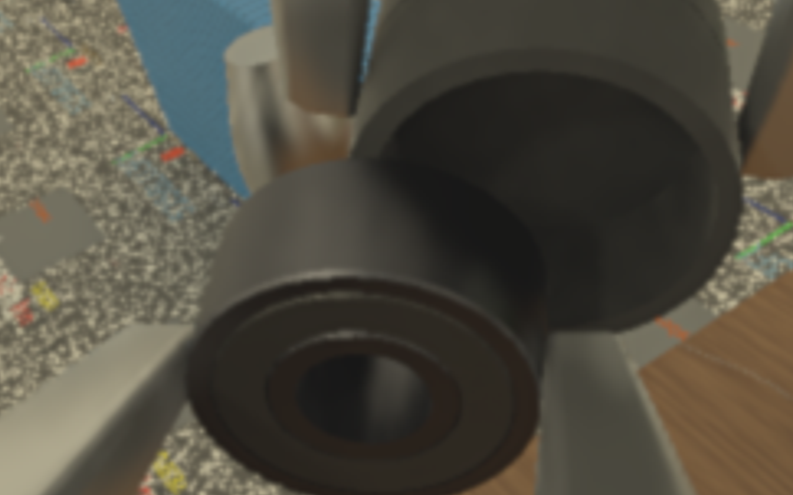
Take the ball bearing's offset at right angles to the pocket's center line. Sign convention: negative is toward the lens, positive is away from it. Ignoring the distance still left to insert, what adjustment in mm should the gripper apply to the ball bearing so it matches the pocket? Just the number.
-11

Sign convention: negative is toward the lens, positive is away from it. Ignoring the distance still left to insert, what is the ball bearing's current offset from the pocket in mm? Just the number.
11

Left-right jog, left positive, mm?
-14 mm
